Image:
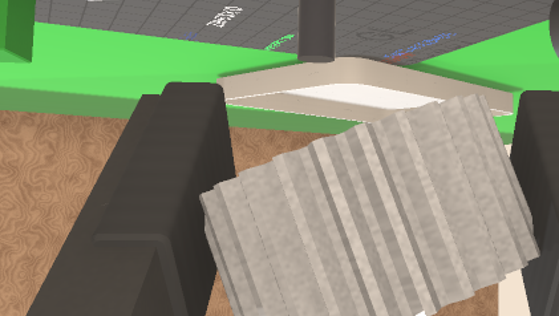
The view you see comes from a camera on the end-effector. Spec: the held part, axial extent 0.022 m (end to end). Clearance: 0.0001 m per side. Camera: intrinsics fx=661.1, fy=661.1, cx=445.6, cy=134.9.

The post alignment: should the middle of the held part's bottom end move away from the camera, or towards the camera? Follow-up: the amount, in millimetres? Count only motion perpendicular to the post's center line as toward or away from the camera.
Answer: Away, 11.9 mm

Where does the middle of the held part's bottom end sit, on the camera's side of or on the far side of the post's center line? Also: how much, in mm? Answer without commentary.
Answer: Camera's side, 11.9 mm

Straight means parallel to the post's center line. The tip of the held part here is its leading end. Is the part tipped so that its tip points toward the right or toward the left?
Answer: Its tip points toward the left.
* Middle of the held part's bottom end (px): (345, 151)
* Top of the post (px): (316, 59)
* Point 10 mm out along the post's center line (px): (314, 121)
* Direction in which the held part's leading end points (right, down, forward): [-0.36, -0.93, 0.08]
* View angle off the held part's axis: 84 degrees
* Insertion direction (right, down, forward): [0.01, -1.00, 0.09]
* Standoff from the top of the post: 15.4 mm
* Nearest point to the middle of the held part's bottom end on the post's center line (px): (313, 155)
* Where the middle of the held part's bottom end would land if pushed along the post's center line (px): (347, 44)
